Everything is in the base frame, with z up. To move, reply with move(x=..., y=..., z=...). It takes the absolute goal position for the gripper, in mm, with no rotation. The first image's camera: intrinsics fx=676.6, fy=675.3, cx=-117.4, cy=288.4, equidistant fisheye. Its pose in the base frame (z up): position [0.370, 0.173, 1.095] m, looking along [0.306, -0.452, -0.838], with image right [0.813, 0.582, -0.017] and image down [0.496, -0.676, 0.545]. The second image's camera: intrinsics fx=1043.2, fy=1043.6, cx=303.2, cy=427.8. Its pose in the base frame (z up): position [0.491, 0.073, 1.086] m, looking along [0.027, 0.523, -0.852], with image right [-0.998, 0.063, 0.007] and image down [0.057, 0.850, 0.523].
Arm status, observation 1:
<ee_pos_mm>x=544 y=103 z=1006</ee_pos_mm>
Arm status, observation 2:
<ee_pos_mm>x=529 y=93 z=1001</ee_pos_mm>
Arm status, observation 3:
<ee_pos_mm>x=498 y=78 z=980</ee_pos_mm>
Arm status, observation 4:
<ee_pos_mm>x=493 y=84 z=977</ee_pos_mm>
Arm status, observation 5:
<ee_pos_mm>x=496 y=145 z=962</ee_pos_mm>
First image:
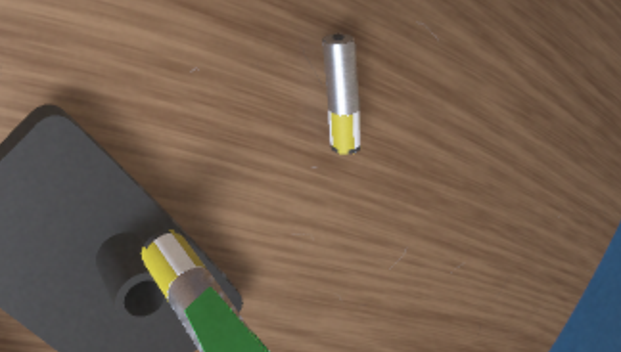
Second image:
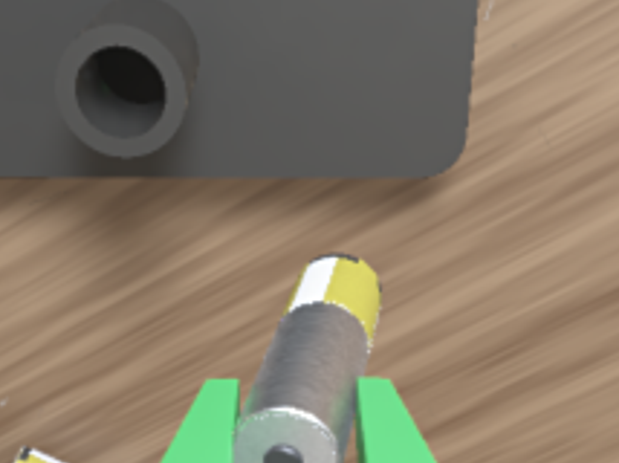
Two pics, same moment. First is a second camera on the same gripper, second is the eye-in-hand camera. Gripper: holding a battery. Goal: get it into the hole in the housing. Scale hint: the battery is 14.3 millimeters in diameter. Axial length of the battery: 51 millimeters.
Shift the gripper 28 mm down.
move(x=496, y=145, z=934)
